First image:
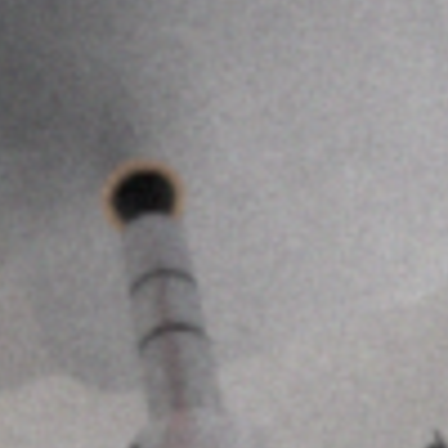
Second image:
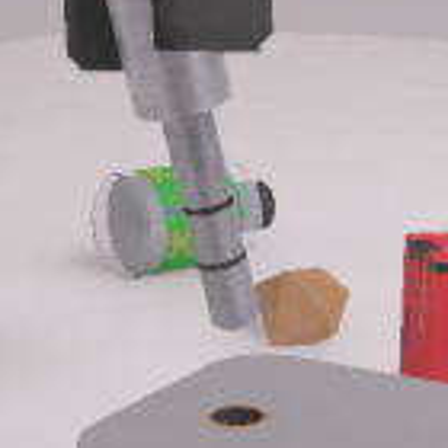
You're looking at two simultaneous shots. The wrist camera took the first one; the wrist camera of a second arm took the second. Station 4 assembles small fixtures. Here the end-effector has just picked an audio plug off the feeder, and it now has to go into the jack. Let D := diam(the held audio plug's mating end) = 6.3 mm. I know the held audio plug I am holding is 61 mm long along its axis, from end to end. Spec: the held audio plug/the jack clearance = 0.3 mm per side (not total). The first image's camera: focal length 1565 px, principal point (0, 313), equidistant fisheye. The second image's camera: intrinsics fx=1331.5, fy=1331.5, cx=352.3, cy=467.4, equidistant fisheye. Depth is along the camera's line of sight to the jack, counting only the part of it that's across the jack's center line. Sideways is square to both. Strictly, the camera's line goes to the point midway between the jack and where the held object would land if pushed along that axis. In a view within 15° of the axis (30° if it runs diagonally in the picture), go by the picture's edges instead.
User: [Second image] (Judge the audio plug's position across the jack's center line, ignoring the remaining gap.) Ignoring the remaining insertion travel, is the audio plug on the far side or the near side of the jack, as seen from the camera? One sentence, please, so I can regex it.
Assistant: It is on the far side.

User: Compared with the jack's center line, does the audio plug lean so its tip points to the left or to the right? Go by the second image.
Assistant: right

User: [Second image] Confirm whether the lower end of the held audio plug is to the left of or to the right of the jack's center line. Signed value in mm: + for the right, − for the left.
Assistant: -0.1

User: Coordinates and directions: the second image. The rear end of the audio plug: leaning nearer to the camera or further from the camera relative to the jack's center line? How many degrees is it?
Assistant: nearer, 10°

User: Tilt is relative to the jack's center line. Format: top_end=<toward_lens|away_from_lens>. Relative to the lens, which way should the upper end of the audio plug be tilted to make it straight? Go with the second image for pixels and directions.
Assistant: top_end=away_from_lens
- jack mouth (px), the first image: (143, 199)
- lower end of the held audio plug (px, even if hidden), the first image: (151, 235)
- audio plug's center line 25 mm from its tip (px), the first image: (187, 418)
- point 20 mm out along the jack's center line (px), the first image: (174, 273)
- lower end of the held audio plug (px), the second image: (237, 322)
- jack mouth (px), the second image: (237, 416)
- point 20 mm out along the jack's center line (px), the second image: (237, 267)
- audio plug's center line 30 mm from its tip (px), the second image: (183, 103)
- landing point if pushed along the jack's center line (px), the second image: (237, 413)
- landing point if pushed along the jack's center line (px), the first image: (134, 192)

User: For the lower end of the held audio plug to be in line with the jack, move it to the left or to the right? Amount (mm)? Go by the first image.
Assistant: right, 0.6 mm

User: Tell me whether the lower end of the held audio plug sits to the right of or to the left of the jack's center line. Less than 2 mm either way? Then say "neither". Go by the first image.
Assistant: neither
